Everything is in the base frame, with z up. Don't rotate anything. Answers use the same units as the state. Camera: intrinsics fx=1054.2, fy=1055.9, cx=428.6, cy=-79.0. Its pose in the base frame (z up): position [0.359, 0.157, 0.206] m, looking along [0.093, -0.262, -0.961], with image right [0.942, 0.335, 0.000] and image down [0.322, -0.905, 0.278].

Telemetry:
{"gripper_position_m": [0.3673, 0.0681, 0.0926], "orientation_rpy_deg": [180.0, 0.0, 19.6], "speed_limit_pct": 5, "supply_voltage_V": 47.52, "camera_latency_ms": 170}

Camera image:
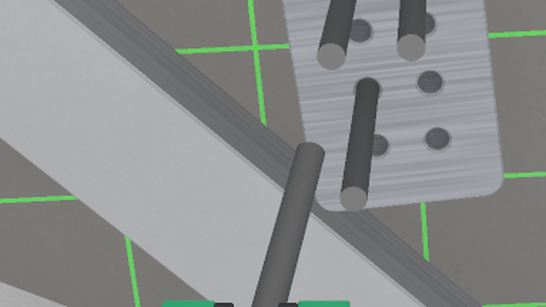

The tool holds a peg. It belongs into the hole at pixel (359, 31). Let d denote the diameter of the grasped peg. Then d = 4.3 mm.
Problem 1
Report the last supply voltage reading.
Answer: 47.52 V

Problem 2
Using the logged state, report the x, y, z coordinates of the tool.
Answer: [0.3673, 0.0681, 0.0926]

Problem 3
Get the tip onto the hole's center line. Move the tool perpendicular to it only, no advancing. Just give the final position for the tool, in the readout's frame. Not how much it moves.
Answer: [0.3710, 0.0705, 0.0926]
